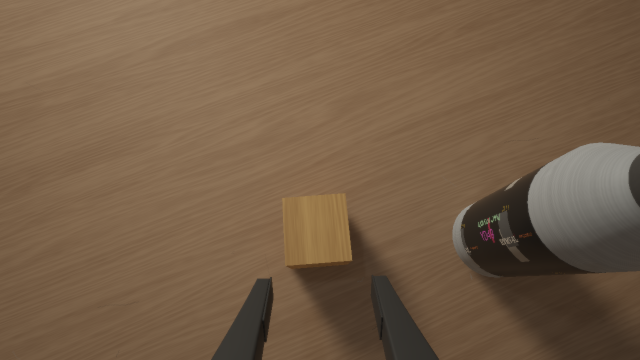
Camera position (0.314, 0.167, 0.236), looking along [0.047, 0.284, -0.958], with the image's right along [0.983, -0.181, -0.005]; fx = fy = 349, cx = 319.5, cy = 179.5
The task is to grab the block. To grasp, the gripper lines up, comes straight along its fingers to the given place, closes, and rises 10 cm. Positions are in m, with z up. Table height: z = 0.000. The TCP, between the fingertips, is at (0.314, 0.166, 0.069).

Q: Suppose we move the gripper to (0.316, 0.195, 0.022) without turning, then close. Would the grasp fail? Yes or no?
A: No

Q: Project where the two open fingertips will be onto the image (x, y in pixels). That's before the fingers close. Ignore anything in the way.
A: (278, 237) and (352, 235)
